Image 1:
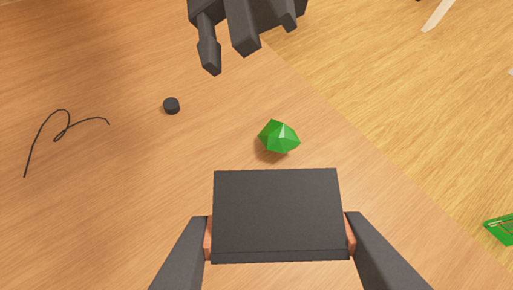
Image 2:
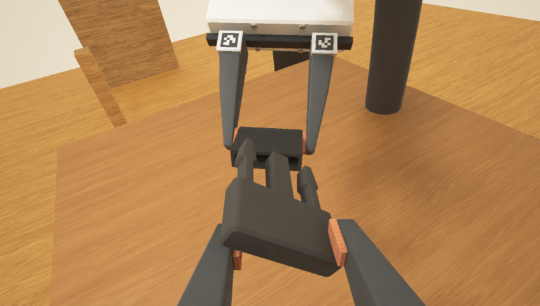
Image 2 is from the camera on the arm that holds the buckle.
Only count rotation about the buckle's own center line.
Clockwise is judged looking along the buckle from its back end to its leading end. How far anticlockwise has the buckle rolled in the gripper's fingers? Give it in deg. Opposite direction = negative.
-31.3
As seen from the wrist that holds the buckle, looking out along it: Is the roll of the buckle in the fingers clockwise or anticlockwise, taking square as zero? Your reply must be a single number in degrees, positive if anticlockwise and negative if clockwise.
-31.3
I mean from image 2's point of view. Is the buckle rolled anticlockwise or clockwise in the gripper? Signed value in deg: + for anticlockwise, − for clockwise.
-31.3
